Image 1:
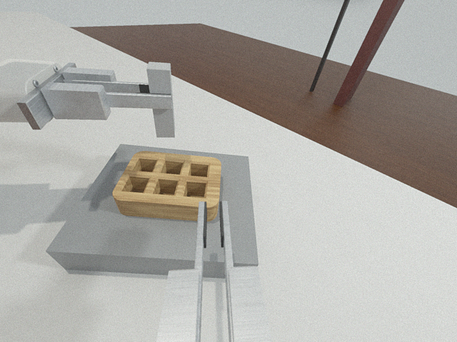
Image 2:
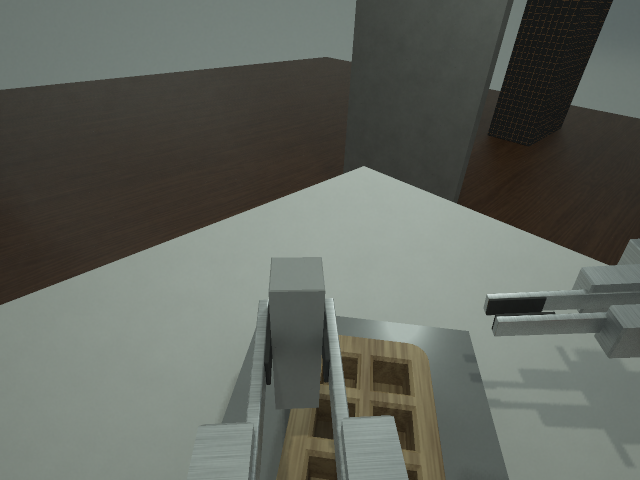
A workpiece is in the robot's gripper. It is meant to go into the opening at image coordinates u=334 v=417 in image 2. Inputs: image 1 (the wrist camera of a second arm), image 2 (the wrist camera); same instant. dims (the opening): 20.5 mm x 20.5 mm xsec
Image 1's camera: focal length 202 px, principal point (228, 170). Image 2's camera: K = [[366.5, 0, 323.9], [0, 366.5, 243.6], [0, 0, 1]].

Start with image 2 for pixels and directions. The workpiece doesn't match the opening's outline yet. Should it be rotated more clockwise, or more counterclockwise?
It should be rotated more clockwise.

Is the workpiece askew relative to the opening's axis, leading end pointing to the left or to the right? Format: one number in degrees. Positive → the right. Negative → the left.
0

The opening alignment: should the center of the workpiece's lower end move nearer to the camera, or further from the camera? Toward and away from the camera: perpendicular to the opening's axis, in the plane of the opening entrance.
further

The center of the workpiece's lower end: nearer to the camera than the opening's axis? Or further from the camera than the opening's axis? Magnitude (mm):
nearer, 6.3 mm

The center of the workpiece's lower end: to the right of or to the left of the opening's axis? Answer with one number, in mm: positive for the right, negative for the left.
-18.6

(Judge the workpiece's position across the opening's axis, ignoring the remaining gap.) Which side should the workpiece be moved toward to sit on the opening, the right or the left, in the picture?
right
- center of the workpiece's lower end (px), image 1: (166, 133)
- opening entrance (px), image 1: (172, 166)
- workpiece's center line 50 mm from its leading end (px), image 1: (161, 85)
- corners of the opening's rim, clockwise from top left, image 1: (165, 159), (183, 161), (179, 173), (160, 171)
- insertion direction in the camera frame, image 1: [-0.11, 0.73, 0.68]
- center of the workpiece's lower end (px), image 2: (297, 389)
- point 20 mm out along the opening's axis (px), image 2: (337, 394)
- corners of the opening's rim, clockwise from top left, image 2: (317, 396), (356, 401), (354, 440), (312, 434)
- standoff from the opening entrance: 31.1 mm
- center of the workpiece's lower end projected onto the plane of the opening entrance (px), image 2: (297, 427)
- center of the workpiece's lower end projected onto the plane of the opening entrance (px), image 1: (168, 155)

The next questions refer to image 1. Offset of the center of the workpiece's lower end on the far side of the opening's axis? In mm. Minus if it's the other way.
19.5

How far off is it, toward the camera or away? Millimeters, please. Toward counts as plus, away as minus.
-19.5 mm
